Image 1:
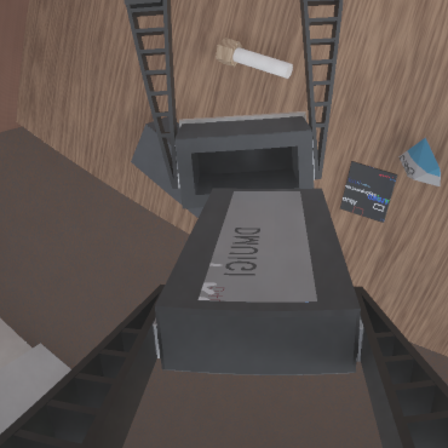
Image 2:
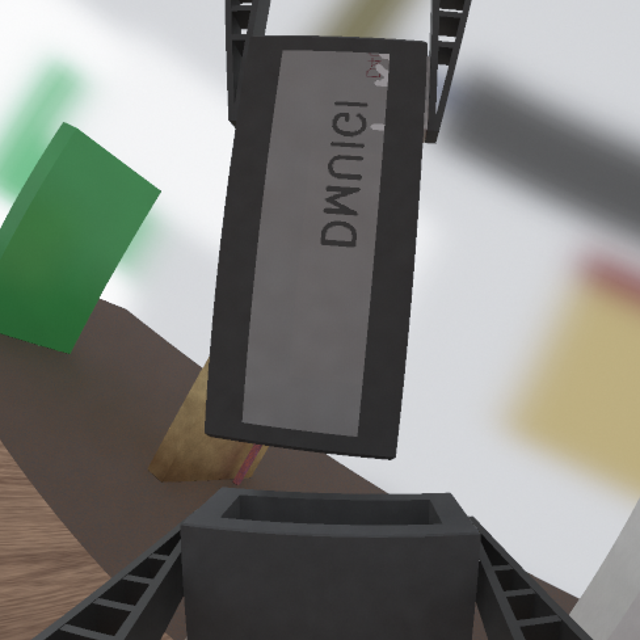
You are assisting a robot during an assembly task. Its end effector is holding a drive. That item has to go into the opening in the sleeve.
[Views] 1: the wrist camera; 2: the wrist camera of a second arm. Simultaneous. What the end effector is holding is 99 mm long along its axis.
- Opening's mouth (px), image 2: [332, 511]
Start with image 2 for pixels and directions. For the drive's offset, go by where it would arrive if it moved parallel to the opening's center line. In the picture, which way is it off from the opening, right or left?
left
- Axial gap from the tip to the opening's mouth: 13.7 mm
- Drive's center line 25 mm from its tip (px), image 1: [265, 230]
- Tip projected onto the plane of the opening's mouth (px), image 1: [265, 196]
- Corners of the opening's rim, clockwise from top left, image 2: [239, 494], [429, 499], [442, 523], [219, 517]
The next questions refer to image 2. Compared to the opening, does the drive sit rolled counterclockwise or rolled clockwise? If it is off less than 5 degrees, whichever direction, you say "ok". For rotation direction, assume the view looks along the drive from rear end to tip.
ok
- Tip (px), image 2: [303, 441]
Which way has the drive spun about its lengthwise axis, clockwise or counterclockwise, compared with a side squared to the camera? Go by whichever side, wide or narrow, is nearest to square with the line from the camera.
Clockwise
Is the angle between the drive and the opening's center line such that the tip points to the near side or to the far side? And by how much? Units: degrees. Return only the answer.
6 degrees to the far side
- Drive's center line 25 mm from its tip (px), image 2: [312, 339]
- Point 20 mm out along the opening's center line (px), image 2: [333, 423]
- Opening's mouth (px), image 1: [245, 171]
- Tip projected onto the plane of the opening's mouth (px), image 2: [302, 495]
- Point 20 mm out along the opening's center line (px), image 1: [246, 187]
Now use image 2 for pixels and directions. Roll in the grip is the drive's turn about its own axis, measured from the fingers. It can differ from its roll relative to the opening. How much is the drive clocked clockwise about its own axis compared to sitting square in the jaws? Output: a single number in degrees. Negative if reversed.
0
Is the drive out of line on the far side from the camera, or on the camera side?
On the far side from the camera, 13.0 mm.
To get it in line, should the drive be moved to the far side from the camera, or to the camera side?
To the camera side, 13.0 mm.
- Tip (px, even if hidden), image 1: [267, 208]
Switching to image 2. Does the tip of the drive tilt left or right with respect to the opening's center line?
Left
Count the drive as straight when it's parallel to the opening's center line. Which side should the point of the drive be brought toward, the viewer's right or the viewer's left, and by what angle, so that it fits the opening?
The viewer's right, 4°
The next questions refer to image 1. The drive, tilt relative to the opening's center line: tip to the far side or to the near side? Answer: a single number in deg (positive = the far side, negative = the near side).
+6
